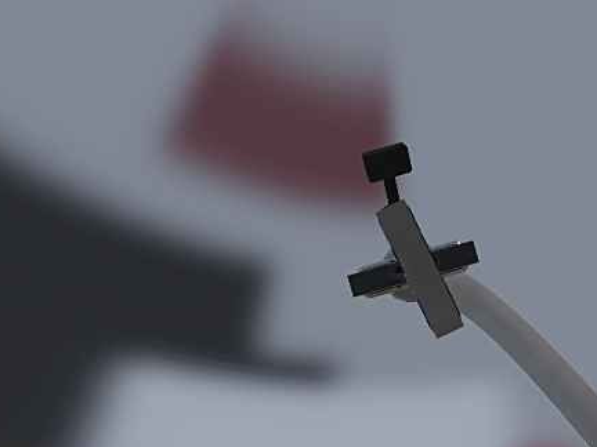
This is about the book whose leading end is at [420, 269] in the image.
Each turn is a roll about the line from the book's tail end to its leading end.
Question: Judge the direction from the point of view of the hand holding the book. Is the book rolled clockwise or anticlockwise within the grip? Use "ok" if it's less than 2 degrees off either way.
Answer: clockwise
